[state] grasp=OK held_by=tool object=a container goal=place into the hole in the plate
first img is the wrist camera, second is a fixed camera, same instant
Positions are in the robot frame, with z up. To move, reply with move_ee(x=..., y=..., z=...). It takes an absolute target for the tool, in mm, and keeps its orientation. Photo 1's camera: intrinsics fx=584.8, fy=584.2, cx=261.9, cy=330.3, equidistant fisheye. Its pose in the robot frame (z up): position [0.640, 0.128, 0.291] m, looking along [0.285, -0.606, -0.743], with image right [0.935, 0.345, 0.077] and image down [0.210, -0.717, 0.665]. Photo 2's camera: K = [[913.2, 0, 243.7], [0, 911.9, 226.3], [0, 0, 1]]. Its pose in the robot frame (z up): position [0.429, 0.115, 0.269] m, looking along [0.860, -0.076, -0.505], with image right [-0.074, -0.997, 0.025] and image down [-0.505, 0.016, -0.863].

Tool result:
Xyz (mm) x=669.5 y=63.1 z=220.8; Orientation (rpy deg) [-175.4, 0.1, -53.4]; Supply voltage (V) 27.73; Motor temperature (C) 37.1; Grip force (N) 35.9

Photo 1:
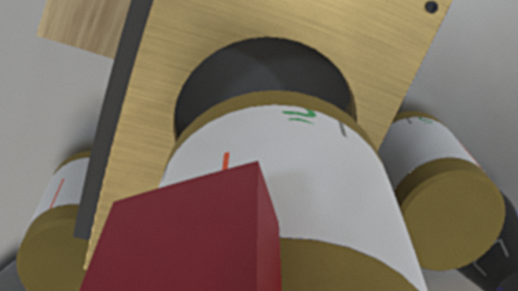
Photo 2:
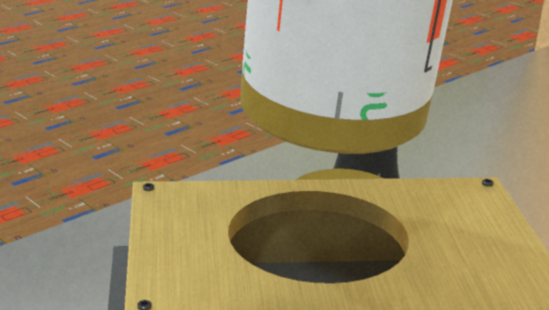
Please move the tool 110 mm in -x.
move_ee(x=559.5, y=63.1, z=220.8)

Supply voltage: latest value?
27.73 V

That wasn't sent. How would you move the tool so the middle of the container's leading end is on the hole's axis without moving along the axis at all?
move_ee(x=670.6, y=64.3, z=220.8)
